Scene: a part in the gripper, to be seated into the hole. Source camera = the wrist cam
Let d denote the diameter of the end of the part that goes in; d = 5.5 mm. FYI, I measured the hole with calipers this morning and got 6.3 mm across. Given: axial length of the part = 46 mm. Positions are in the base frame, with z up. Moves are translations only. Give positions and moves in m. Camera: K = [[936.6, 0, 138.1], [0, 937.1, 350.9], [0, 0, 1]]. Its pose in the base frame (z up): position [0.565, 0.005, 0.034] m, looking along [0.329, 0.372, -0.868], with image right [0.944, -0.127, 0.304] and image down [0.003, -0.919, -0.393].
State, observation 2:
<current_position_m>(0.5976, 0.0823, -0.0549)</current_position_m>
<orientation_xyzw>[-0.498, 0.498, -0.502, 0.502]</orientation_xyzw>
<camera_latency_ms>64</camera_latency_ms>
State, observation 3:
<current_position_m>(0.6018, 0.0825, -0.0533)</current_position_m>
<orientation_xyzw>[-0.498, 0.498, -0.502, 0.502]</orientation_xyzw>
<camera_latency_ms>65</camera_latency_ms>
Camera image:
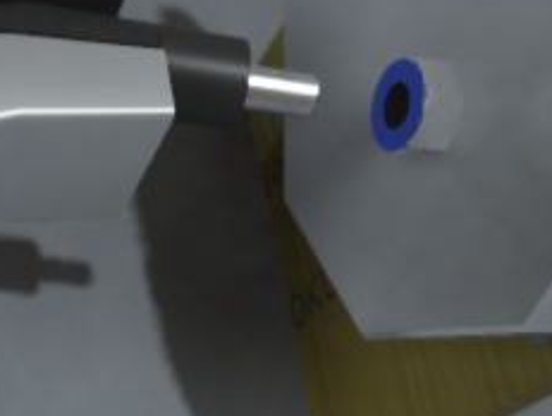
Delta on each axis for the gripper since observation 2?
(0.0042, 0.0002, 0.0016)

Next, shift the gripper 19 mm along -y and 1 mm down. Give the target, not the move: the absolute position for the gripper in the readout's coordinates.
(0.6018, 0.0635, -0.0543)

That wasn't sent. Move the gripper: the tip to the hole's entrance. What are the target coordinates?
(0.6140, 0.0821, -0.0528)
